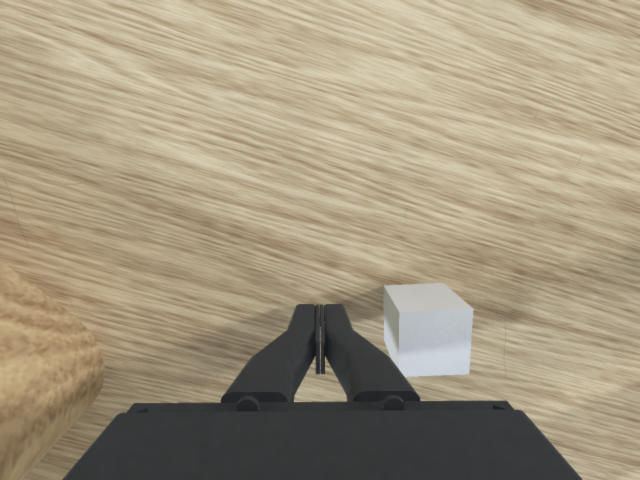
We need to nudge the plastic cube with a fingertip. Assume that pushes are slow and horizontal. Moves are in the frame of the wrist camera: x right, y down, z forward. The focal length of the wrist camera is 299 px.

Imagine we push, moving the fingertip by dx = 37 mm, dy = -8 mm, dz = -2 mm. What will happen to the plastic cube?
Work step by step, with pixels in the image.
The push goes from (319, 317) to (402, 300).
In the image, it goes mostly right.
The center of mass is at (422, 326). Projected to the push's height, it's at (416, 316).
The push's line passes above the center of mass.
Pushing right, above the center of mass, turns it clockwise.
Answer: It slides, and turns clockwise by about 15° (seen from above).
